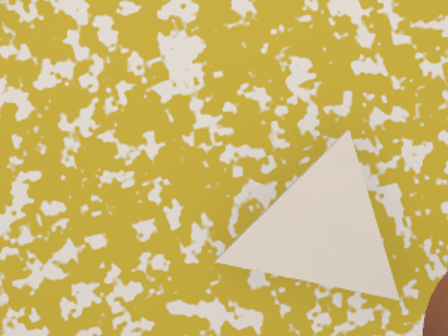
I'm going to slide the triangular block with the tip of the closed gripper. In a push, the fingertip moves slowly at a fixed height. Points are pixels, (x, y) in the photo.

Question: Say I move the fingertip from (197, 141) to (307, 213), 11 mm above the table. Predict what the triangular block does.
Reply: It slides along with almost no turn.
